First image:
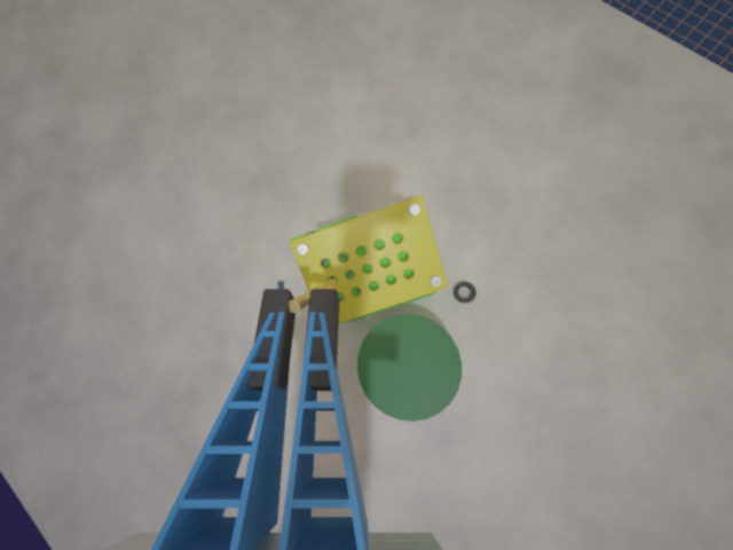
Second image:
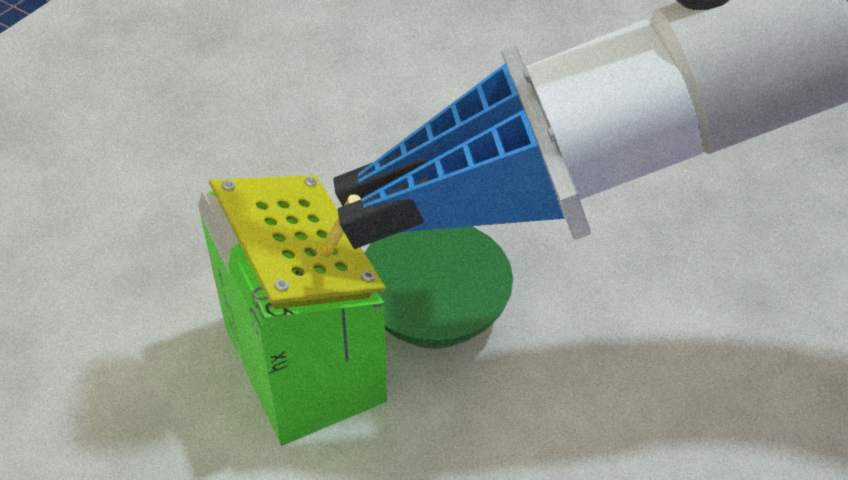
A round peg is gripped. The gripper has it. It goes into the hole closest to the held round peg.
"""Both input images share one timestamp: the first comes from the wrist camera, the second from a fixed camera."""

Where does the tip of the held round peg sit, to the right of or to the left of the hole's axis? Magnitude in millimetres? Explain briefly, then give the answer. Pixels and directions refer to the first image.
Leading end at [332, 283], hole at [332, 281]
Gap along the axis ≈ 7.2 mm
Pushed straight in, it lands at [333, 280]
Its miss has a component of 1.7 px to the right
Scale that way ≈ 2.04 px/mm
Offset = 1.7 / 2.04 = 0.8 mm
Answer: right, 0.8 mm
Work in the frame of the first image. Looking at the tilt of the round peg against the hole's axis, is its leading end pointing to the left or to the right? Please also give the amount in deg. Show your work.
Leading end at [332, 283]
30 mm back along its center line: [300, 302]
If it were straight, that would be at [323, 303]
The difference has a component of 23.4 px to the left
At about 2.77 px/mm, that's 23.4 / 2.77 = 8.4 mm
Its rear end leans asin(8.4 / 30) = 16° that way, so its leading end points to the right
Answer: right, 16°
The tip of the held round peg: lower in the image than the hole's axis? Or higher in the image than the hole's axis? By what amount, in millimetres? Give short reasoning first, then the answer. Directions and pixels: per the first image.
Leading end at [332, 283], hole at [332, 281]
Gap along the axis ≈ 7.2 mm
Pushed straight in, it lands at [333, 280]
Its miss has a component of 0.6 px toward the top of the picture
Scale that way ≈ 2.0 px/mm
Offset = 0.6 / 2.0 = 0.3 mm
Answer: higher, 0.3 mm
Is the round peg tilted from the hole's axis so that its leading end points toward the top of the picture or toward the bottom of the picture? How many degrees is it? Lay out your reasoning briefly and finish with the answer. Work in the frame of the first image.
Leading end at [332, 283]
30 mm back along its center line: [300, 302]
If it were straight, that would be at [323, 303]
The difference has a component of 0.5 px toward the bottom of the picture
At about 2.66 px/mm, that's 0.5 / 2.66 = 0.2 mm
Its rear end leans asin(0.2 / 30) = 0° that way
Answer: 0°
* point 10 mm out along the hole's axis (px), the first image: [329, 285]
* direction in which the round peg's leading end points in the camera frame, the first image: [0.28, -0.22, 0.93]
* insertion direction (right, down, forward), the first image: [0.00, -0.22, 0.97]
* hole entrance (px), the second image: [320, 268]
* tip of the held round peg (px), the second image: [325, 252]
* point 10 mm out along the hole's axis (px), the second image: [328, 248]
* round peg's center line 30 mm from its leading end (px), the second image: [350, 207]
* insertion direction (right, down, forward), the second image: [-0.33, 0.74, 0.59]
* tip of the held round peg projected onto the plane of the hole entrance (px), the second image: [319, 266]
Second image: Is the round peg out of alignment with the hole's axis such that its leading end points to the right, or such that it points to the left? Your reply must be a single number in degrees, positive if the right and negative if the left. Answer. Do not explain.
-5
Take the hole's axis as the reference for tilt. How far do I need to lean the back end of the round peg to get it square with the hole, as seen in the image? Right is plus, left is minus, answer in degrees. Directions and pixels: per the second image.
-5°
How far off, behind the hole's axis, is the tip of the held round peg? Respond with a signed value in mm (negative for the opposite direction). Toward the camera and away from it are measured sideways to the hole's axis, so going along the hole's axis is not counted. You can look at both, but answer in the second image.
0.7
